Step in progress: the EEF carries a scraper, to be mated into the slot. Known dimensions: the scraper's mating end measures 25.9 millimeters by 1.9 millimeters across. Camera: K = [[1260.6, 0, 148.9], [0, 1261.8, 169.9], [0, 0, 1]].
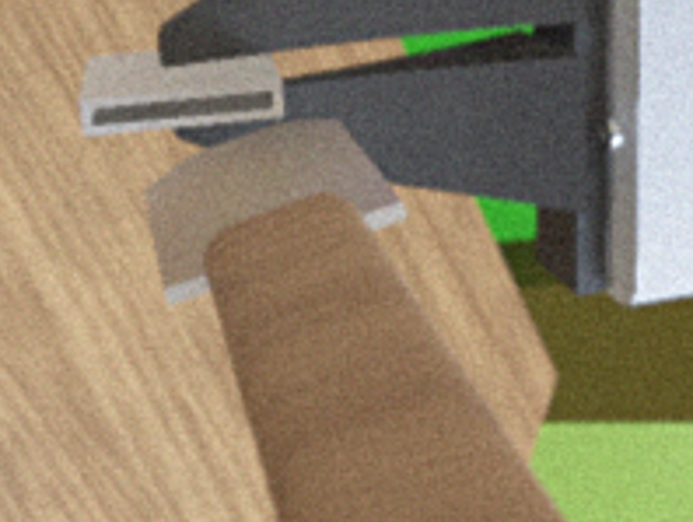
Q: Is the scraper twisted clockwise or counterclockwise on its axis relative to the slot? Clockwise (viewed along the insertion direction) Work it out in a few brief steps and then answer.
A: Across its tip, its midline runs from (187, 160) to (279, 125)
Matched to the slot, that would run from (185, 148) to (282, 137)
So it's rolled about 15° counterclockwise
So: counterclockwise

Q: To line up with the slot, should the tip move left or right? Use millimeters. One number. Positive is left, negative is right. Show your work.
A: Tip at (233, 143), slot at (181, 108)
Gap along the axis ≈ 18.5 mm
Pushed straight in, it lands at (225, 105)
Its miss has a component of 43.5 px right
Scale that way ≈ 6.85 px/mm
Offset = 43.5 / 6.85 = 6.4 mm
So: 6.4

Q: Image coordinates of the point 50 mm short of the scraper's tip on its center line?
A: (303, 293)

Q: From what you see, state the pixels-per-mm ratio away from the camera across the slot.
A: 6.6

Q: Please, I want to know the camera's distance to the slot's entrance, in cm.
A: 18.4 cm

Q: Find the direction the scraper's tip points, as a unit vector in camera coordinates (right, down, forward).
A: [-0.07, -0.30, 0.95]

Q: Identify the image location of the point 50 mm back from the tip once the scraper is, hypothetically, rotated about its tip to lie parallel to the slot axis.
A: (267, 298)
